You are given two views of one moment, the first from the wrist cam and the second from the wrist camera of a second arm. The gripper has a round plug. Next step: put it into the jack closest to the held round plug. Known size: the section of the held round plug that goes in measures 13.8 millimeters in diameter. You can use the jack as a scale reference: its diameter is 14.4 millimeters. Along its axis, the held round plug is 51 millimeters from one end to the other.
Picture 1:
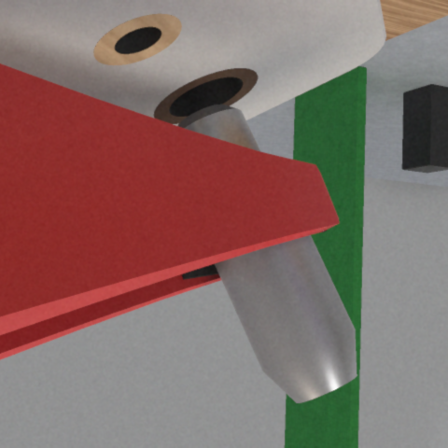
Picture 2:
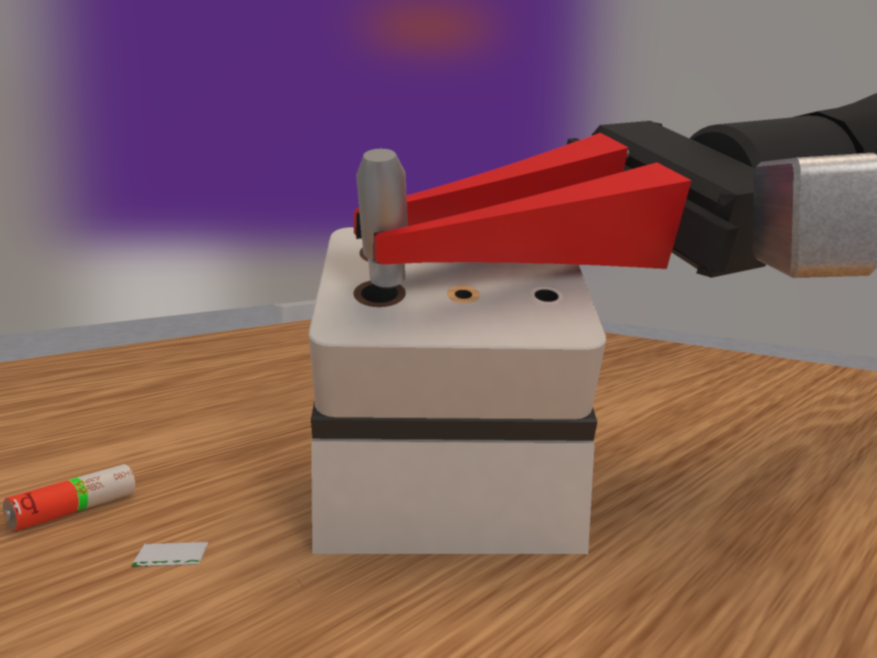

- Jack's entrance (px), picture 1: (206, 97)
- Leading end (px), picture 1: (201, 117)
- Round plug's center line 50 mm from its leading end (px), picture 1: (322, 381)
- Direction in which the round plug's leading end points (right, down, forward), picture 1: [-0.41, -0.90, 0.14]
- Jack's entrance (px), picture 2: (379, 293)
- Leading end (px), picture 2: (387, 281)
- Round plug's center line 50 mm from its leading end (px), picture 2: (379, 158)
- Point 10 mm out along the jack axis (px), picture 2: (379, 270)
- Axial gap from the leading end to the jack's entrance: 4.2 mm
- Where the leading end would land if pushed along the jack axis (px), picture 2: (388, 291)
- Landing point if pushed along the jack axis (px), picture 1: (193, 96)
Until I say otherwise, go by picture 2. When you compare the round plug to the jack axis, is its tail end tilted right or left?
Left
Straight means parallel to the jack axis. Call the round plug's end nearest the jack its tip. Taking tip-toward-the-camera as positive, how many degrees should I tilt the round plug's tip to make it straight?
2 degrees
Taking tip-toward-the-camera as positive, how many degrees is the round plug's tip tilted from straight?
-2 degrees
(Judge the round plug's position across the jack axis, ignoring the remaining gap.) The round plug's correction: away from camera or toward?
Toward the camera.
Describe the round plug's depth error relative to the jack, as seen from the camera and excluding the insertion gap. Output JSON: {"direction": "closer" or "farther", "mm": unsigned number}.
{"direction": "farther", "mm": 1.4}
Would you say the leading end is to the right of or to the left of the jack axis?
Right
